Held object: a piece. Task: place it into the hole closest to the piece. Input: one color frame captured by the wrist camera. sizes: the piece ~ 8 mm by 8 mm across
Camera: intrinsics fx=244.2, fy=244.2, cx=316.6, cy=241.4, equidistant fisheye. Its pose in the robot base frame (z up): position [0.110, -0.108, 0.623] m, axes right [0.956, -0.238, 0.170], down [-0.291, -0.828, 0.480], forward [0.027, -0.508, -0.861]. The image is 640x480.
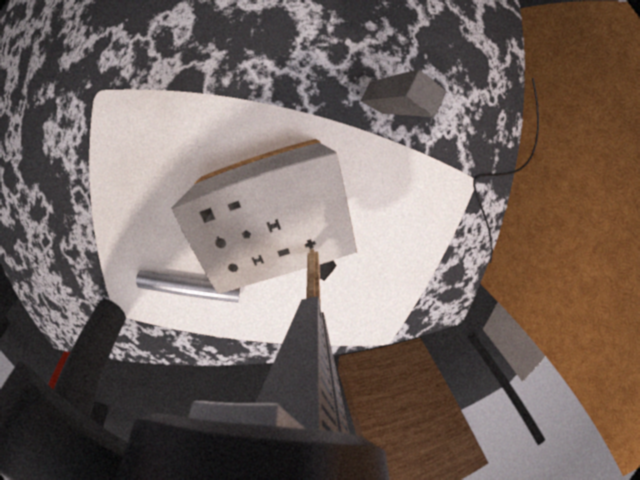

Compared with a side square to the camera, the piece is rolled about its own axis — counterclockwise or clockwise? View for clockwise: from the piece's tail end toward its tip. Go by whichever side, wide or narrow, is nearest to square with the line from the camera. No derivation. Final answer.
counterclockwise
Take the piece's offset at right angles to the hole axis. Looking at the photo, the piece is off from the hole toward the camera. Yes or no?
No
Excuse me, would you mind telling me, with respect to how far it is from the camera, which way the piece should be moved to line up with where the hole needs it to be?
Nearer the camera
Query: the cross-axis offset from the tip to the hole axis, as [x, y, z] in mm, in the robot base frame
[0.0, 3.6, 0.0]
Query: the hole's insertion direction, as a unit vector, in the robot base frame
[0.00, 0.00, -1.00]
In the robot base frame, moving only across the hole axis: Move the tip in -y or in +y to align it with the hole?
+y
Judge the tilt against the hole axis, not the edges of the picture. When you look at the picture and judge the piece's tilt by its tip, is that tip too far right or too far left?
The tip is too far right.
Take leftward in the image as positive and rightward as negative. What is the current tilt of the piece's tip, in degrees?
-9°
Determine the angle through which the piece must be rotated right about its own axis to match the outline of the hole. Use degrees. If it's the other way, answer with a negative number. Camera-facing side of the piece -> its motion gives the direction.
0
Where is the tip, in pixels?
[313, 253]
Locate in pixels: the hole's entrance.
[310, 244]
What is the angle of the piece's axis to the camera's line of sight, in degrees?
34
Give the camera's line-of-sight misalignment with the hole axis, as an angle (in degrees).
31
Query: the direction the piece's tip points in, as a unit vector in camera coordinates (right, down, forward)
[-0.01, -0.51, 0.86]
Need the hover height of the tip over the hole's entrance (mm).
7.7
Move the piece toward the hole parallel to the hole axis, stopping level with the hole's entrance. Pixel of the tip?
[311, 248]
